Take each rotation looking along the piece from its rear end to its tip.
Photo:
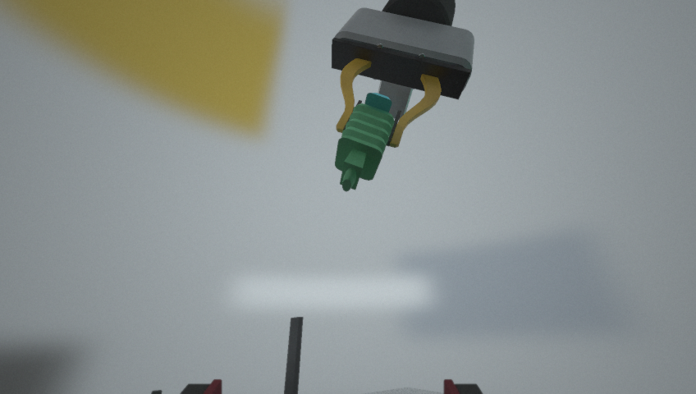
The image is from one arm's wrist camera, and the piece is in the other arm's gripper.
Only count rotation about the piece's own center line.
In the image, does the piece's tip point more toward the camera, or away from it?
Toward
